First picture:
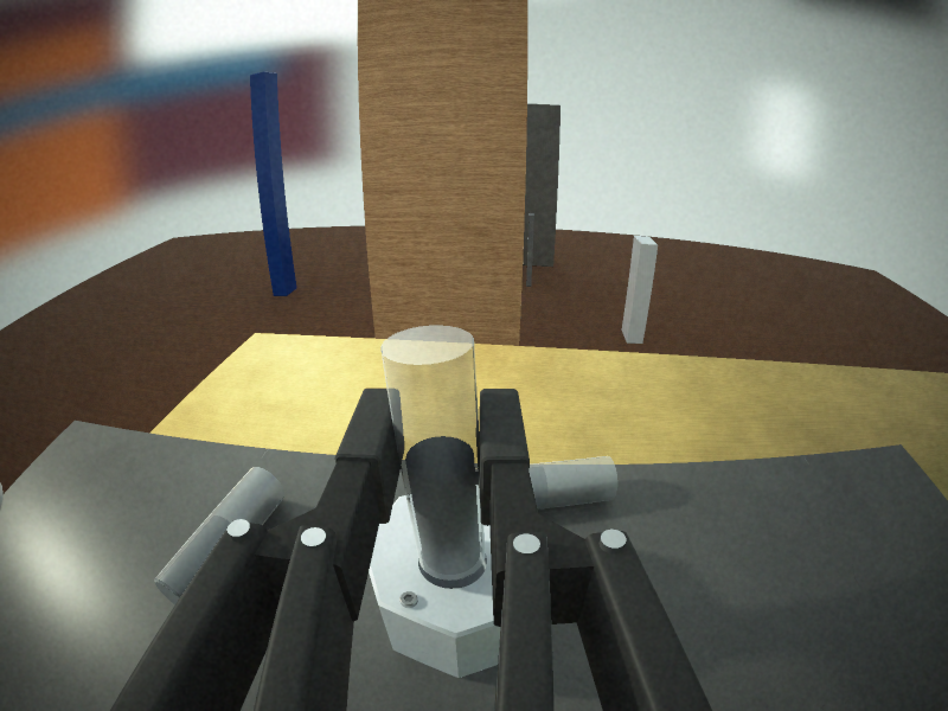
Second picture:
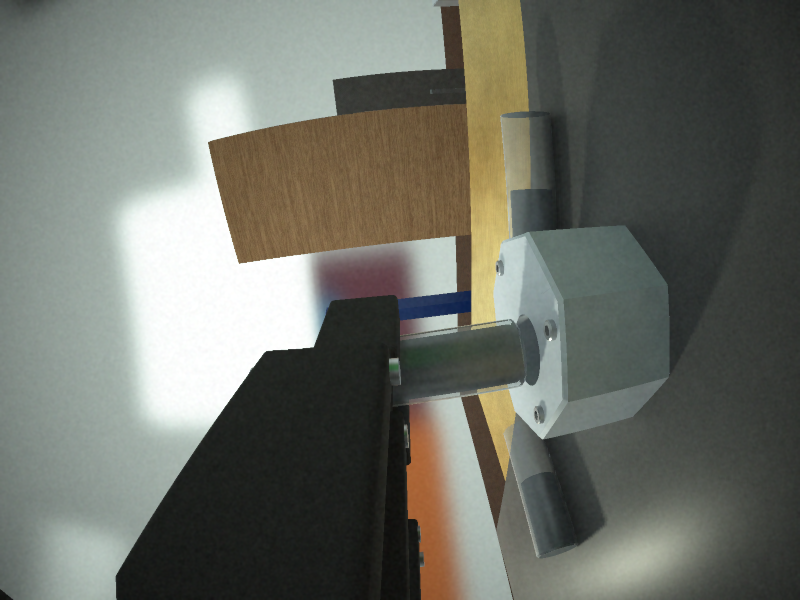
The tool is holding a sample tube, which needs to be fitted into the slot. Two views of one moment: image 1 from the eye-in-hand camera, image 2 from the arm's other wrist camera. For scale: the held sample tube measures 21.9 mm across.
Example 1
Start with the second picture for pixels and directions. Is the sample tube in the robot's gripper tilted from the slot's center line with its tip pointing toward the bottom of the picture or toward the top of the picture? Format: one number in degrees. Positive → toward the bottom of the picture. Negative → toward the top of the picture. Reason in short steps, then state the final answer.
Tip at (517, 352)
30 mm back along its center line: (423, 367)
If it were straight, that would be at (423, 365)
The difference has a component of 1.6 px toward the bottom of the picture
At about 3.23 px/mm, that's 1.6 / 3.23 = 0.5 mm
Its back end leans asin(0.5 / 30) = 1° that way, so its tip points toward the top of the picture
Answer: -1
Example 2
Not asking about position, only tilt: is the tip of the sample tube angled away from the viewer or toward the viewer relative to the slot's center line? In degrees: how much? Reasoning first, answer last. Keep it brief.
If it were straight, the sample tube would be seen about 73° from end-on
It's seen about 76° from end-on
Its back end leans 76 - 73 = 3° away from the viewer, so its tip points toward the viewer
Answer: 3° toward
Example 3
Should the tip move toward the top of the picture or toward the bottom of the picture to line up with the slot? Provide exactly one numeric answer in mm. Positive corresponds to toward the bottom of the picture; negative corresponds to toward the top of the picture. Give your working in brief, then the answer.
Tip at (517, 352), slot at (526, 350)
Gap along the axis ≈ 3.3 mm
Pushed straight in, it lands at (527, 350)
Its miss has a component of 0.8 px toward the bottom of the picture
Scale that way ≈ 3.13 px/mm
Offset = 0.8 / 3.13 = 0.3 mm
Answer: -0.3
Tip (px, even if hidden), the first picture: (452, 555)
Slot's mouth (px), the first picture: (452, 560)
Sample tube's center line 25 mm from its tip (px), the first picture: (445, 503)
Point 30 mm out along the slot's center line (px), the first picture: (449, 500)
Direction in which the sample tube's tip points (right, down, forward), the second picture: [0.99, -0.14, -0.04]
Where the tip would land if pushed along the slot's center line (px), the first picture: (452, 561)
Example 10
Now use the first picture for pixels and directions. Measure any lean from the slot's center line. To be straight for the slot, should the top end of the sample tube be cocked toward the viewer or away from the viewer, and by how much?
Toward the viewer, 3°
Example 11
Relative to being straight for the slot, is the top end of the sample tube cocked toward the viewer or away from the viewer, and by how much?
Away from the viewer, 3°
